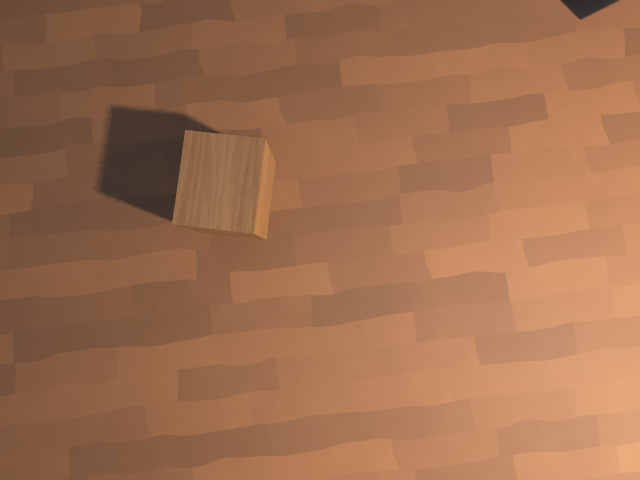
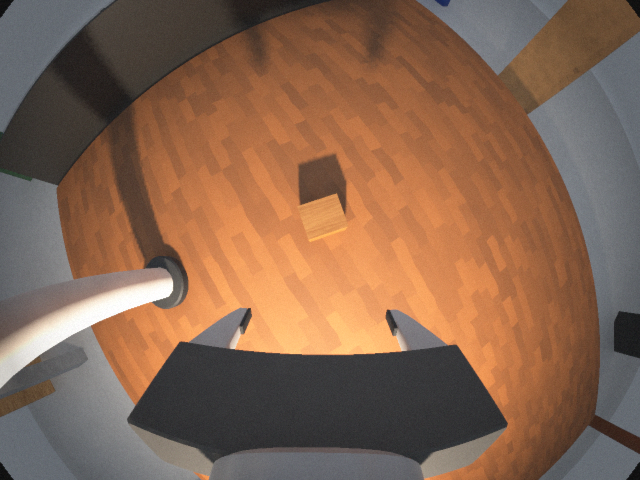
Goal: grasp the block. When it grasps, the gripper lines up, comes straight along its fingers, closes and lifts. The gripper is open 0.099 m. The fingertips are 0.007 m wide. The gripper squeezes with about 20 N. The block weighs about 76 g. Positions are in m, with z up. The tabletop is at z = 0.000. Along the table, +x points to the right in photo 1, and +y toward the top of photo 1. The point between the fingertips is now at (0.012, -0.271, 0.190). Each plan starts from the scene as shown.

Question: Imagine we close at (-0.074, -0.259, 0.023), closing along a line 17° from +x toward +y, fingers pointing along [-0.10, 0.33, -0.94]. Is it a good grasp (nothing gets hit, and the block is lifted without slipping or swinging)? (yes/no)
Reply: no

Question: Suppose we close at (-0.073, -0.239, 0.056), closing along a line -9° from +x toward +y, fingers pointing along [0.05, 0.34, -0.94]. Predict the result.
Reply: The fingers miss it, and close on air.

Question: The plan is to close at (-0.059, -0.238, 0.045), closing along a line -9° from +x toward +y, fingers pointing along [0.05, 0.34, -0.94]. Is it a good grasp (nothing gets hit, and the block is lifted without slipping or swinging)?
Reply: Yes

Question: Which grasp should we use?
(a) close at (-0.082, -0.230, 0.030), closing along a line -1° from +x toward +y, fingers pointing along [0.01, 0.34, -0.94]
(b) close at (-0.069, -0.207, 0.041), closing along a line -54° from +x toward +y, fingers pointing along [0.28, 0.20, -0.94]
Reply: (a)

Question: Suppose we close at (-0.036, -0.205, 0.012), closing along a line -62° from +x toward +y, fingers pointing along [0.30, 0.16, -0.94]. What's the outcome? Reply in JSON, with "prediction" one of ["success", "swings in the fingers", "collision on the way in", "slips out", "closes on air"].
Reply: {"prediction": "slips out"}

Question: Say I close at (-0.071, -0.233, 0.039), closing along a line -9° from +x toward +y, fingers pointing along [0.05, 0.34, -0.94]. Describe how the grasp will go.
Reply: It's held firmly, and lifts cleanly.

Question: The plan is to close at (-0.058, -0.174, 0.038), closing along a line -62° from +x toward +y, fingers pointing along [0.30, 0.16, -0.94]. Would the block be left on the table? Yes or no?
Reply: Yes

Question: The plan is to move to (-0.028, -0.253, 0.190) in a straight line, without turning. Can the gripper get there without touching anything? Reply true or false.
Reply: true

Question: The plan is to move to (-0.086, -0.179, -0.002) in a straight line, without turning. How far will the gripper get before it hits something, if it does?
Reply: About 0.170 m

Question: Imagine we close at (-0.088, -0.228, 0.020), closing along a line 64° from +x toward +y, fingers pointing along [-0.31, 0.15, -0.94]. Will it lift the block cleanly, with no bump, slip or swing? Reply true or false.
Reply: true

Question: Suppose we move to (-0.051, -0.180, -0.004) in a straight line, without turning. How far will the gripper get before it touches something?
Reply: About 0.162 m

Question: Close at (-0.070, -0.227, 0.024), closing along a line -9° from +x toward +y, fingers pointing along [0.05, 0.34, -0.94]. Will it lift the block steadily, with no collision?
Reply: Yes

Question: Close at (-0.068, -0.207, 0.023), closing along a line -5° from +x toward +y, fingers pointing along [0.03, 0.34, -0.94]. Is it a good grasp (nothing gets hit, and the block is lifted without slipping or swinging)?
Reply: Yes.
